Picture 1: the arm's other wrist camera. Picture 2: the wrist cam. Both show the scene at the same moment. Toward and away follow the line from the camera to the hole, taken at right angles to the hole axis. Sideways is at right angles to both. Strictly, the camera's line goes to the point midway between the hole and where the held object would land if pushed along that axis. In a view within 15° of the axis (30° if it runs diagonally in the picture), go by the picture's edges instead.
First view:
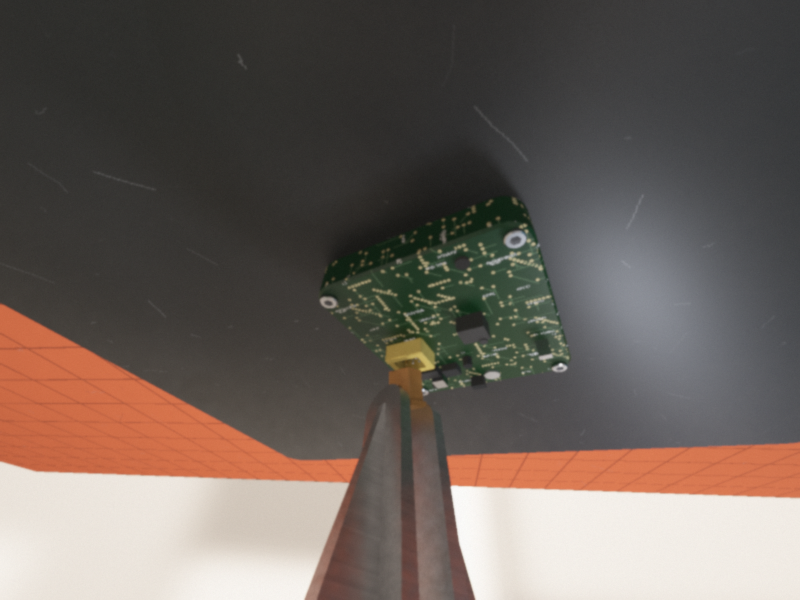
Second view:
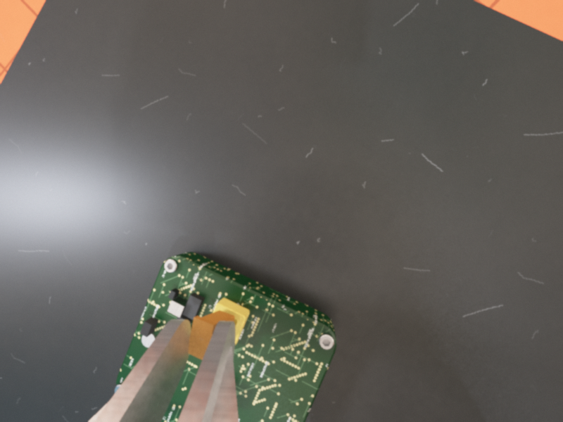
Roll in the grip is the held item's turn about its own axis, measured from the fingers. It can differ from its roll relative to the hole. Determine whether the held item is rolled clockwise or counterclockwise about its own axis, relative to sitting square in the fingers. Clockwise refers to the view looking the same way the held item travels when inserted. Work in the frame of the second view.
Clockwise
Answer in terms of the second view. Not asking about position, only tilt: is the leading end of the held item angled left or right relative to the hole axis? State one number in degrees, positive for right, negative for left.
14.8
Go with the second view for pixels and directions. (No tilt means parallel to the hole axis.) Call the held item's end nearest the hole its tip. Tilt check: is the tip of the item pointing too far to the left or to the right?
right
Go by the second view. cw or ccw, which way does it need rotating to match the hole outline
cw
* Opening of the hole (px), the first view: (410, 364)
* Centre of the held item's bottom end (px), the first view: (404, 370)
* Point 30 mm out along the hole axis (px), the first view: (407, 440)
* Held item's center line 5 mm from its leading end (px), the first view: (405, 383)
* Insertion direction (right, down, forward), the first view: [0.06, -0.76, 0.65]
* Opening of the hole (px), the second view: (223, 327)
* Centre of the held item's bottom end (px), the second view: (224, 326)
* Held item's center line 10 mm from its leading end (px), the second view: (208, 334)
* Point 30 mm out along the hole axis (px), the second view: (185, 375)
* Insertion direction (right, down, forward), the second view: [0.14, 0.02, 0.99]
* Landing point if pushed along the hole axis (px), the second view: (226, 323)
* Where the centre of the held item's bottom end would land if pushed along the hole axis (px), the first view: (405, 365)
